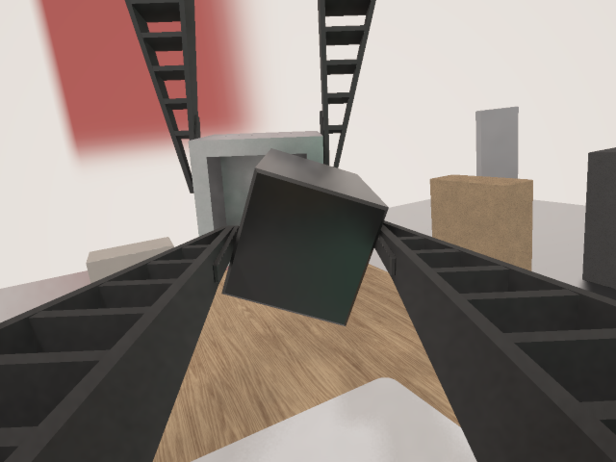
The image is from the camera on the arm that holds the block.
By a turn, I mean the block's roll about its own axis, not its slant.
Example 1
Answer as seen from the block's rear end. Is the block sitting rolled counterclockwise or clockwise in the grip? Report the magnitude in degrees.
19 degrees clockwise

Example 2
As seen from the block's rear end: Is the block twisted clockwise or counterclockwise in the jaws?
Clockwise

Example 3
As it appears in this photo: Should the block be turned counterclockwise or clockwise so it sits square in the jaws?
Counterclockwise

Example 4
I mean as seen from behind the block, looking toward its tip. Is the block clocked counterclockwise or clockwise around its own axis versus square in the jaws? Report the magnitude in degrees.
19 degrees clockwise

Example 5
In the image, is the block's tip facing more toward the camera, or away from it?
Away
